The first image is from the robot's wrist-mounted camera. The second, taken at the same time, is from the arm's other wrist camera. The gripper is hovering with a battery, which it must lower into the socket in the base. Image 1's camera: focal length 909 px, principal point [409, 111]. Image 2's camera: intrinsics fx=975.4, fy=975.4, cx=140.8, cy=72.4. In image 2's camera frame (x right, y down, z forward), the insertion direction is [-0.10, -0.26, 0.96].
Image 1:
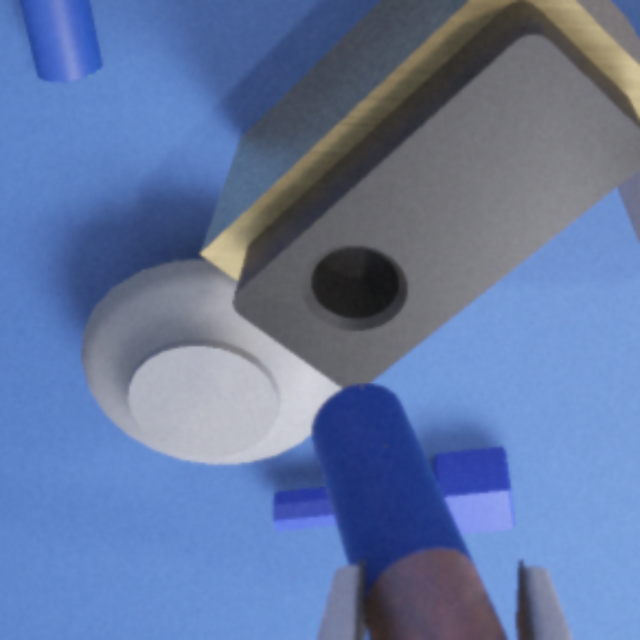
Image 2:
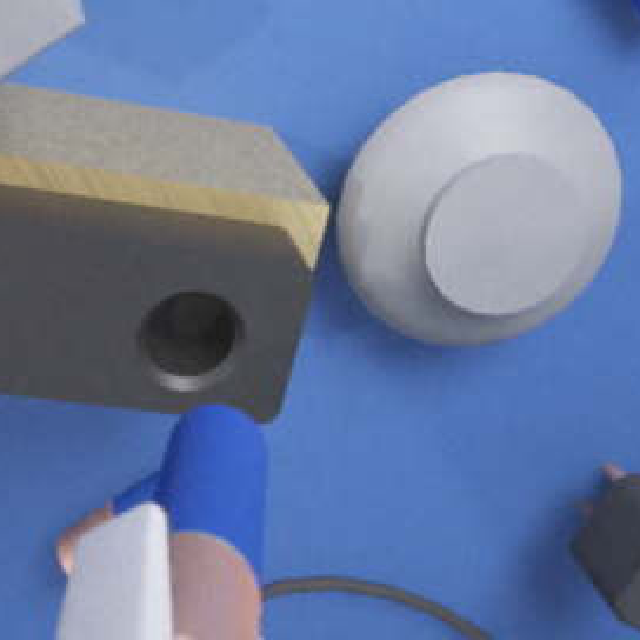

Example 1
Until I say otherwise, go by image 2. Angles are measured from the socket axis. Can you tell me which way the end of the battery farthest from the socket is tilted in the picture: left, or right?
Left
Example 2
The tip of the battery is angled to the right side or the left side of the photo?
It is angled to the right side.
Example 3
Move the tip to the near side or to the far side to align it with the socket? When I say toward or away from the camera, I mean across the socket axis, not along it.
Far side
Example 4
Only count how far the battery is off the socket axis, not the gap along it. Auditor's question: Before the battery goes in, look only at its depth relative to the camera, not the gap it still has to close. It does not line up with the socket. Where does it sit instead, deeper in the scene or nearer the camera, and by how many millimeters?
Nearer the camera, 1.8 mm
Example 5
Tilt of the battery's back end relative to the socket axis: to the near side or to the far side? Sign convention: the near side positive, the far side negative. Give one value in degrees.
14
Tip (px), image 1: [357, 422]
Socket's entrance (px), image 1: [354, 289]
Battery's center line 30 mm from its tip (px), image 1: [415, 580]
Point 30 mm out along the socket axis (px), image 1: [345, 412]
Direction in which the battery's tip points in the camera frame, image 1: [-0.28, -0.32, 0.91]
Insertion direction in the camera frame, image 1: [-0.01, -0.45, 0.89]
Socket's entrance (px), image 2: [191, 341]
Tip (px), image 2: [217, 452]
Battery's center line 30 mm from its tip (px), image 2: [196, 580]
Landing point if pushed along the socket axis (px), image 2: [184, 334]
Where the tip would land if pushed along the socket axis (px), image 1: [365, 288]
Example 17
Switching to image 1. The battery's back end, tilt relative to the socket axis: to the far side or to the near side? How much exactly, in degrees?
Near side, 9 degrees
